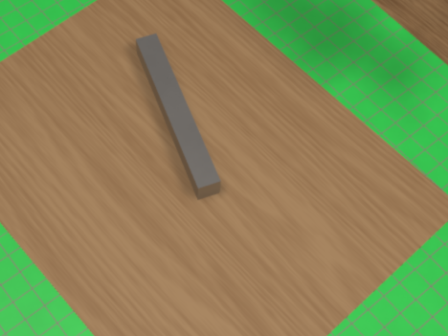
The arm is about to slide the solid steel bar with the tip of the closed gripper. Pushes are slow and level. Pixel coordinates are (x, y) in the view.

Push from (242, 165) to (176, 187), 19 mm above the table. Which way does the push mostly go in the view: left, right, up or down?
left

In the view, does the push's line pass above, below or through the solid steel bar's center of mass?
Below it

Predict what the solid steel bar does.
It slides, and turns clockwise by about 20° (seen from above).
